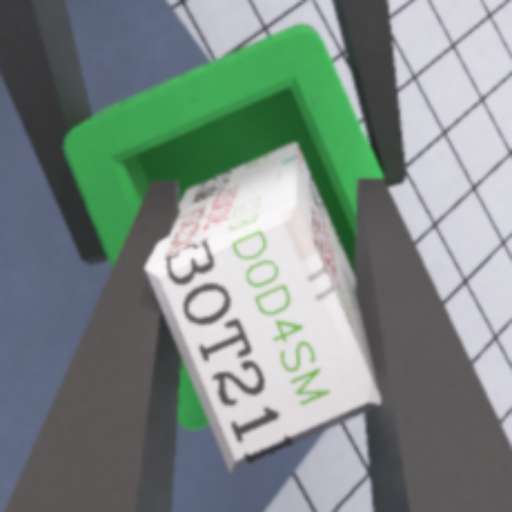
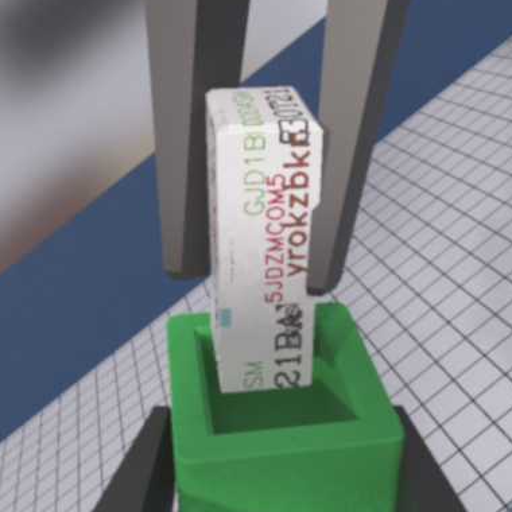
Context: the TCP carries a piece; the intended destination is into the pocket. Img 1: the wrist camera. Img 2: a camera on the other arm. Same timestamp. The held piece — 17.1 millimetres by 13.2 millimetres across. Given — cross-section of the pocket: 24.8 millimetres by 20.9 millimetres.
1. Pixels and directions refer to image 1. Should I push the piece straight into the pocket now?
Yes. It's lined up and straight, so slide it straight in.
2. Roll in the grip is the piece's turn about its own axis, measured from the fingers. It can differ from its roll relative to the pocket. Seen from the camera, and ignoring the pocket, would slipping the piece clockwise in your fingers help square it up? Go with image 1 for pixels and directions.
Yes
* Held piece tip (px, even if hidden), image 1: (272, 236)
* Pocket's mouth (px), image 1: (249, 227)
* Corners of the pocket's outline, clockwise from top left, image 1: (121, 161), (290, 87), (380, 293), (208, 370)
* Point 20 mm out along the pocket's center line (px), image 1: (243, 265)
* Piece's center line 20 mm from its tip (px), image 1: (268, 277)
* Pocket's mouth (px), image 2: (272, 368)
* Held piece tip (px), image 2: (258, 358)
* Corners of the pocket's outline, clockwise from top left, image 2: (199, 329), (321, 319), (359, 415), (213, 430)
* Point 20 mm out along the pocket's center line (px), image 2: (273, 256)
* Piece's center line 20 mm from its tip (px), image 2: (259, 246)
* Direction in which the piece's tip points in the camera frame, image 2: [-0.01, 0.90, 0.44]
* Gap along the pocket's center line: 0.8 mm
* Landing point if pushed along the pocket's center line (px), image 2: (258, 363)
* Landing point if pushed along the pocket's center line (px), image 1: (272, 235)
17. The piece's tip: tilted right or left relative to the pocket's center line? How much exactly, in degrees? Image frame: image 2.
Left, 1 degree
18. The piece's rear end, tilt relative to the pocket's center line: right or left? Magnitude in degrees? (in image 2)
Right, 1 degree
